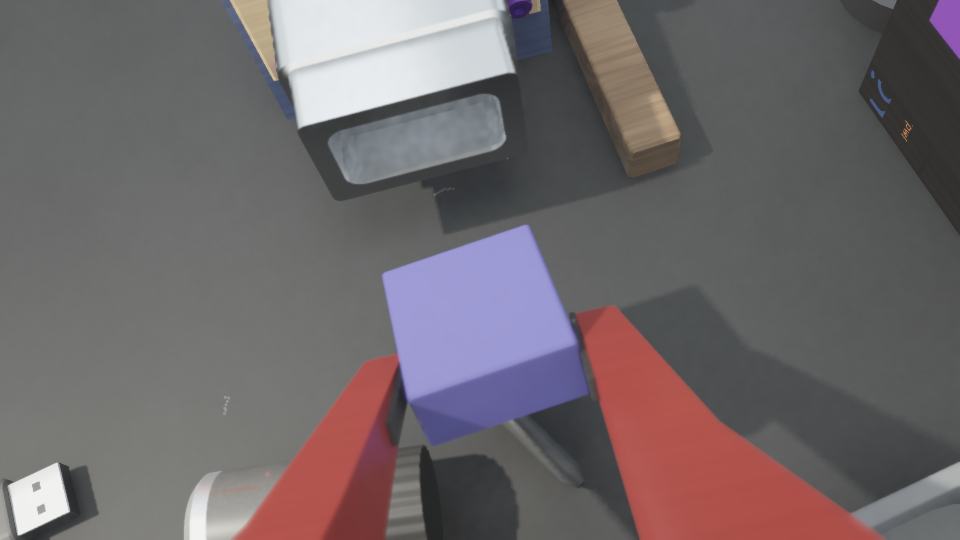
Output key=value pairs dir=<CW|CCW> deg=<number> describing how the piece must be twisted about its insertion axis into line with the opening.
dir=CW deg=2
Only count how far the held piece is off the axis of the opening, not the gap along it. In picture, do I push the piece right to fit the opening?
No
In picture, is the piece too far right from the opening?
Yes
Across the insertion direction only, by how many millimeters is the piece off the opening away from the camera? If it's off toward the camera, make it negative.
+0.6 mm
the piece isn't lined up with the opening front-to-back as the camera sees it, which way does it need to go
forward, toward the camera
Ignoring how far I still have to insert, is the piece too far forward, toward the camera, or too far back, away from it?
It's too far back.
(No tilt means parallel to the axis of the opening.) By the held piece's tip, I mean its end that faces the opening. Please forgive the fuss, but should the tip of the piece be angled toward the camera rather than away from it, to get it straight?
Yes
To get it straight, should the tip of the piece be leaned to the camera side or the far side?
Lean it 21° to the camera side.
